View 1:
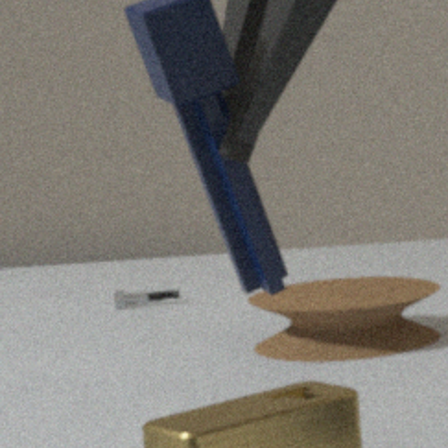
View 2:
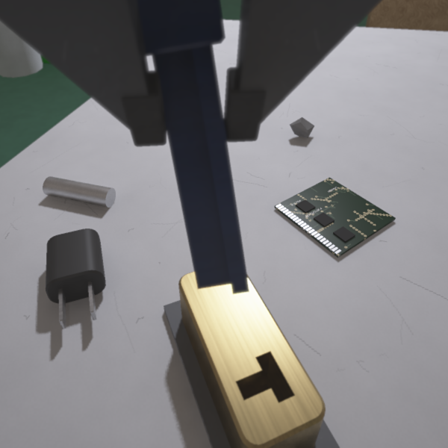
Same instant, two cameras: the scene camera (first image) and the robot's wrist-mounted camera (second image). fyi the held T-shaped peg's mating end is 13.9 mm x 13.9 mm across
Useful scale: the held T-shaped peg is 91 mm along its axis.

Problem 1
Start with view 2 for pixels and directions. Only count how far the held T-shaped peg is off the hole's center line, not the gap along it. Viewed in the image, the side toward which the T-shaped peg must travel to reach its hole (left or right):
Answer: Right
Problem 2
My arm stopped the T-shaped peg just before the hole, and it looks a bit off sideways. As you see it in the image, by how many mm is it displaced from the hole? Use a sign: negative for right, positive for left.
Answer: +13.1 mm
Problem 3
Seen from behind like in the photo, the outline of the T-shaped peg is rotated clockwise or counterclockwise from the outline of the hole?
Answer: clockwise
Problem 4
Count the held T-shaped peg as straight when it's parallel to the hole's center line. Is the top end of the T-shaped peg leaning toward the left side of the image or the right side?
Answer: Left side
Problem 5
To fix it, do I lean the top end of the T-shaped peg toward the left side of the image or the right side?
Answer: Right side
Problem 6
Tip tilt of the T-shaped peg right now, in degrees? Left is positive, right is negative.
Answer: -10°
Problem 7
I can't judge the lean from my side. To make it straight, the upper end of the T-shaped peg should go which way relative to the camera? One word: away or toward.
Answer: toward
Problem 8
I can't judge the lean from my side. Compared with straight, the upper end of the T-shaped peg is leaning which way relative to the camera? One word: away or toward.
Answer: away
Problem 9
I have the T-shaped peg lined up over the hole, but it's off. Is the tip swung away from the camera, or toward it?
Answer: Toward the camera.
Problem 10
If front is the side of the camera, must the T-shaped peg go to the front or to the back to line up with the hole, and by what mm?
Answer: To the front, 7.9 mm.
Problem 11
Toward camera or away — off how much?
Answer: 7.9 mm away from the camera.
